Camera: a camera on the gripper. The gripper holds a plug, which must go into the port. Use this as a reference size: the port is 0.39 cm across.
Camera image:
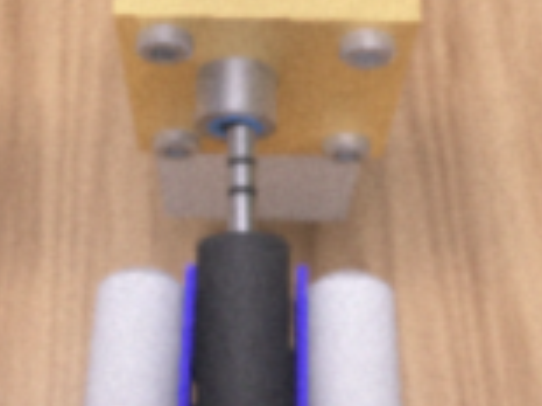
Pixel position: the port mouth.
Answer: (235, 127)

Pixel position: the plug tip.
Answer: (241, 127)

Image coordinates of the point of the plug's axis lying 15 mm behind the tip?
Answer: (242, 254)

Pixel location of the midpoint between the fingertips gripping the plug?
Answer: (246, 286)

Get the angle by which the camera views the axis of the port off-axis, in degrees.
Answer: 67.1

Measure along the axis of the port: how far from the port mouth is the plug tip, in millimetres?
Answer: 0 mm

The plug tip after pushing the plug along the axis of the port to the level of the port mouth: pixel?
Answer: (241, 126)

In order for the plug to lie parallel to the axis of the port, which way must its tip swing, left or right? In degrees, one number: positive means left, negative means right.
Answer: -2.1

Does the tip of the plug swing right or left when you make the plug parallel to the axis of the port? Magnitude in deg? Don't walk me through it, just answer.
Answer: 2.1° right
